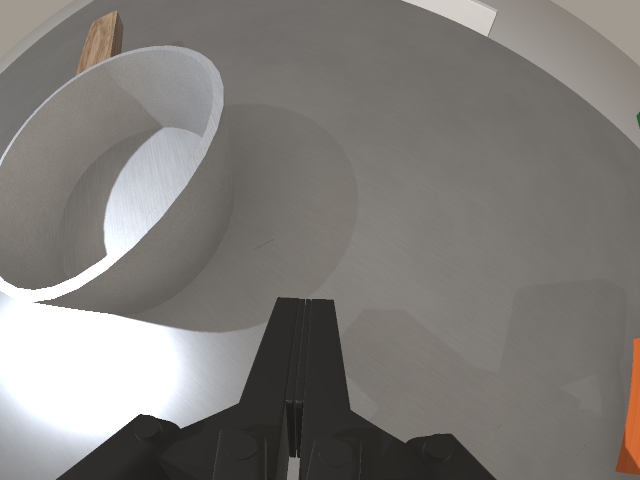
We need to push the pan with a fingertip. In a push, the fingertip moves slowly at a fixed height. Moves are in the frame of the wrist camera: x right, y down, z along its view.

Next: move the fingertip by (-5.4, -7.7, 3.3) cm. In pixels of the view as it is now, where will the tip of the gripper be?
(186, 121)

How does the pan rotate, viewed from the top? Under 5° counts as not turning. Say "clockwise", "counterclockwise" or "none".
counterclockwise
